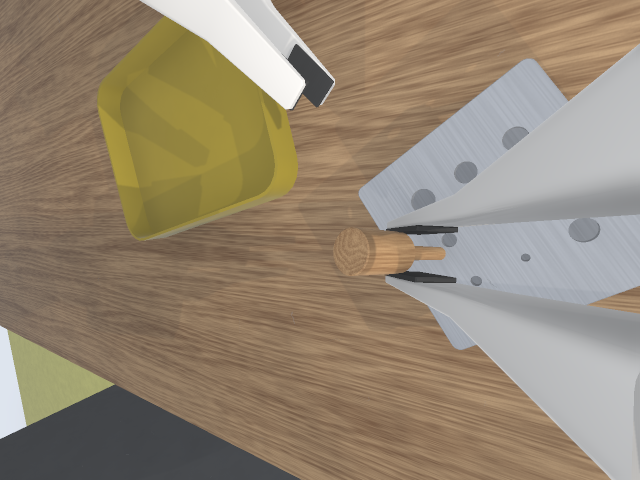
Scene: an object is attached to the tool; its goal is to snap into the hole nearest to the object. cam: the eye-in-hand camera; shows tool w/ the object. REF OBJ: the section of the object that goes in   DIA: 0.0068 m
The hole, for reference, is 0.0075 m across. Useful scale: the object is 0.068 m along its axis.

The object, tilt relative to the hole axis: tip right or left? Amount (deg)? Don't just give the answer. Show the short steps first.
Tip at [439, 253]
50 mm back along its center line: [379, 252]
If it were straight, that would be at [410, 275]
The difference has a component of 33.7 px left
At about 2.41 px/mm, that's 33.7 / 2.41 = 14.0 mm
Its back end leans asin(14.0 / 50) = 16° that way, so its tip points right
Answer: Right, 16°
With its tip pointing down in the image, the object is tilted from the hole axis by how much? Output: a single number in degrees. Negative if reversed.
8
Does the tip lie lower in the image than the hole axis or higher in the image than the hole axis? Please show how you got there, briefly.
Tip at [439, 253], hole at [449, 240]
Gap along the axis ≈ 2.5 mm
Pushed straight in, it lands at [440, 252]
Its miss has a component of 13.5 px down in the image
Scale that way ≈ 1.9 px/mm
Offset = 13.5 / 1.9 = 7.1 mm
Answer: Lower
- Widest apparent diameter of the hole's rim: 15 px
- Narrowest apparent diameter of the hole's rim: 14 px
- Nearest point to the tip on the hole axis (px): [448, 240]
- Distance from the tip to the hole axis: 8.0 mm
